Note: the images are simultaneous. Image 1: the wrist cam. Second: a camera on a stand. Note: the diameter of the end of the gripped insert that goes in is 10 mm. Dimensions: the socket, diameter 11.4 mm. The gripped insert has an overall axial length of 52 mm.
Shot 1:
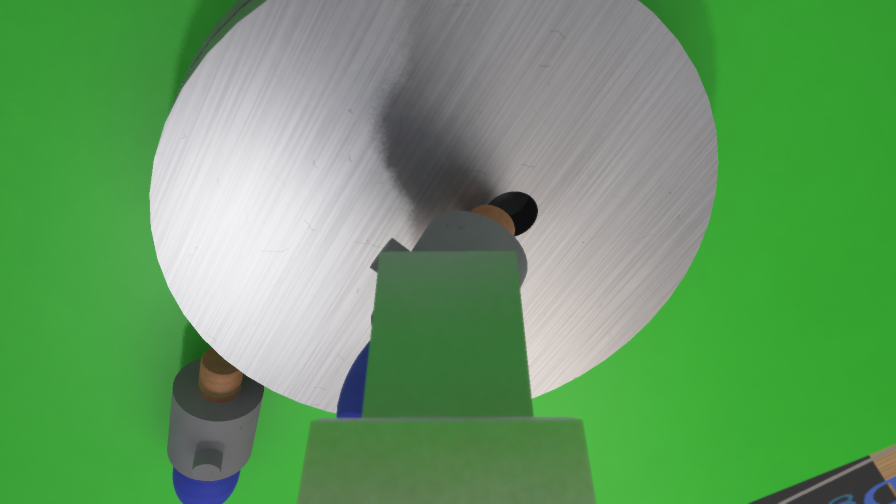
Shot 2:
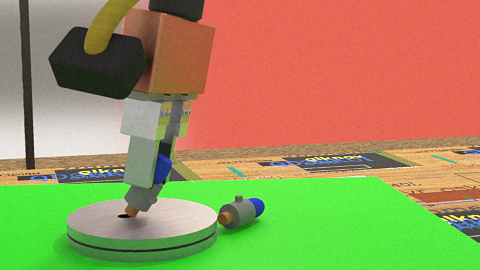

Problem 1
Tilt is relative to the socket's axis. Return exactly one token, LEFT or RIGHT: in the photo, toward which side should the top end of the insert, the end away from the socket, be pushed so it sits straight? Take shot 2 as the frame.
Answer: LEFT
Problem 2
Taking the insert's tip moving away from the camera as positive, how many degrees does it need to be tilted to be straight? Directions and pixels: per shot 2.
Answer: -9°
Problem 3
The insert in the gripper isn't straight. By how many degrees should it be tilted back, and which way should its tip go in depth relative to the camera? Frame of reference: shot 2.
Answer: 9°, tip toward the camera
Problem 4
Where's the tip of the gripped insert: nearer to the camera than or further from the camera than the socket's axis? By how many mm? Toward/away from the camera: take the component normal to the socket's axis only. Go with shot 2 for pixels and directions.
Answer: Nearer, 2.3 mm
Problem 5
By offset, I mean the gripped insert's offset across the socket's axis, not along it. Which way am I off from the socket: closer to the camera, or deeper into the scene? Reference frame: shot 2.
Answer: Closer to the camera.
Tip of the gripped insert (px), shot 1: [492, 223]
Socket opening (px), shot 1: [510, 215]
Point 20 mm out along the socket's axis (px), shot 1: [534, 275]
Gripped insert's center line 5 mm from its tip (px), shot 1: [483, 239]
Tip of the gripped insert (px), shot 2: [129, 213]
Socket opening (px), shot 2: [124, 216]
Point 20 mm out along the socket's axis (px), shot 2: [124, 191]
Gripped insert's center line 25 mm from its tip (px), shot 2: [146, 187]
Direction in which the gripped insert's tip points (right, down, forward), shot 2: [-0.54, 0.82, 0.19]
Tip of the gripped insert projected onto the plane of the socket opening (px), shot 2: [129, 216]
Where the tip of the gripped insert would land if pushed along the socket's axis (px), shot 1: [489, 216]
